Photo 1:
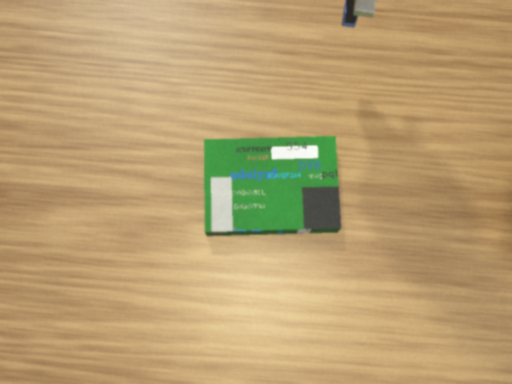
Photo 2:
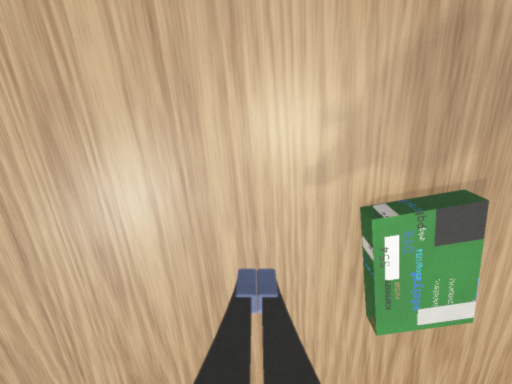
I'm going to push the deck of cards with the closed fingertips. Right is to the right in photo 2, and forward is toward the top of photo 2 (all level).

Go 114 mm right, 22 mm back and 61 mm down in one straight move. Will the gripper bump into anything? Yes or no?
Yes
